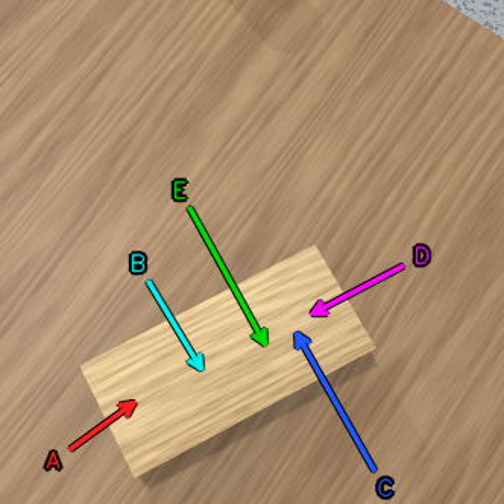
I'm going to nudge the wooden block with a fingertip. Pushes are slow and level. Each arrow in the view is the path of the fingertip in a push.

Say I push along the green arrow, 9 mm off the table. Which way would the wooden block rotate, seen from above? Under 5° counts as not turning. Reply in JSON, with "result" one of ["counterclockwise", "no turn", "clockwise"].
{"result": "clockwise"}
